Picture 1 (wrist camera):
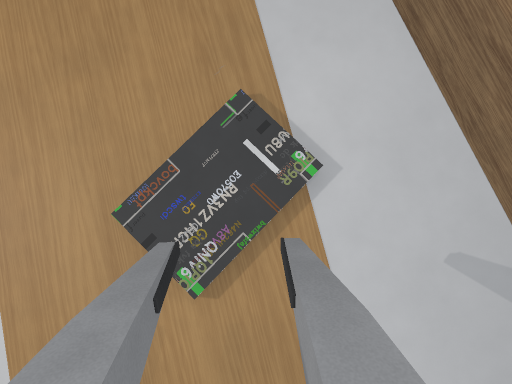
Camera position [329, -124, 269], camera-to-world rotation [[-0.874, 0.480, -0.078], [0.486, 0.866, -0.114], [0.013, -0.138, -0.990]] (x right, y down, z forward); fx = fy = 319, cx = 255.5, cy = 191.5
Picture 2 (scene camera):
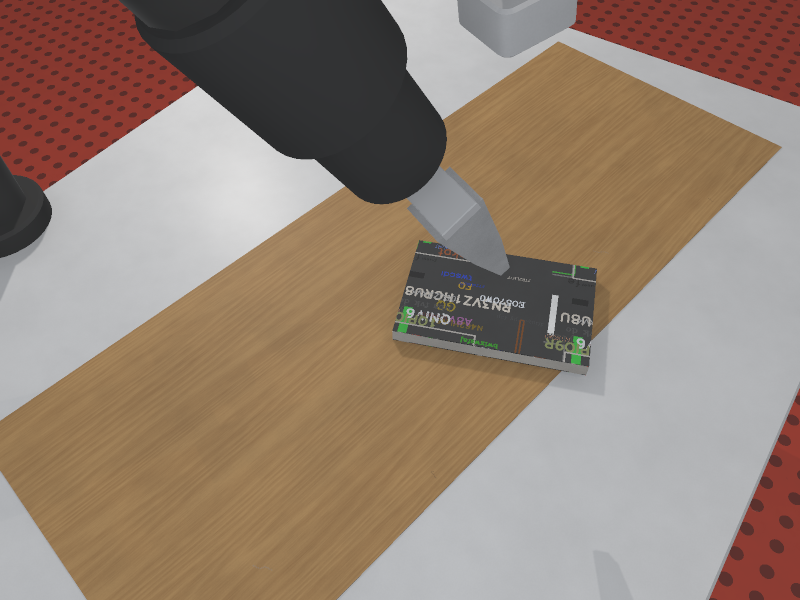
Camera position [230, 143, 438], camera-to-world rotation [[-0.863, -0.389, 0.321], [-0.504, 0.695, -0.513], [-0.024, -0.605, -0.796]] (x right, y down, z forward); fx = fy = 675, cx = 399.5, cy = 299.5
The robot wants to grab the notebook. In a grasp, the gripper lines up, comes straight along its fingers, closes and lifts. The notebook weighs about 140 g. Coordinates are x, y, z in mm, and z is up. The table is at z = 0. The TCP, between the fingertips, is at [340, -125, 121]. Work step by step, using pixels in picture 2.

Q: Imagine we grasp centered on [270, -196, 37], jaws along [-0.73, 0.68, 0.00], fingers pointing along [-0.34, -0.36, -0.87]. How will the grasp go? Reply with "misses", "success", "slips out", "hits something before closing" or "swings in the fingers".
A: Open fingertips: [580, 266] and [607, 312]
Their height above the table: 37 mm
Way in: clear.
Between the pads: nothing. They close 26 mm short of it.
Answer: misses
